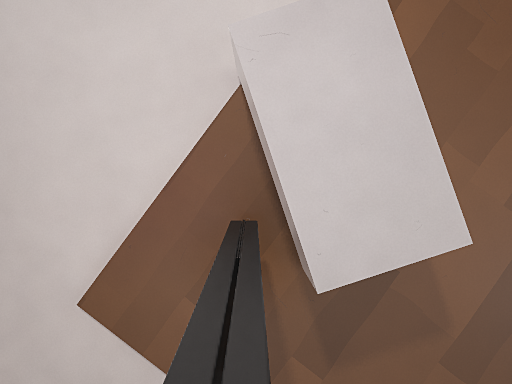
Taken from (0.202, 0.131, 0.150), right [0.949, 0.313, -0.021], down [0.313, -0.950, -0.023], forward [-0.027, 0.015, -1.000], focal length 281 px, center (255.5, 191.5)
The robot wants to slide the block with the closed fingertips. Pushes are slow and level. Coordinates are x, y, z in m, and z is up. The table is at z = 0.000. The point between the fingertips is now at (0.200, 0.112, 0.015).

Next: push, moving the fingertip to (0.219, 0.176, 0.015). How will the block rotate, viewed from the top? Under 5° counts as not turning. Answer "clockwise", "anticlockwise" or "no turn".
clockwise

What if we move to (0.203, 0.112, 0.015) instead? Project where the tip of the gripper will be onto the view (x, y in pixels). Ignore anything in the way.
(251, 236)

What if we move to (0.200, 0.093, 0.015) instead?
(232, 271)

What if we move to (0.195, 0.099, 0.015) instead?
(227, 256)

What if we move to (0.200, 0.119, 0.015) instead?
(249, 219)

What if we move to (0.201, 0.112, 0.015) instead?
(247, 235)
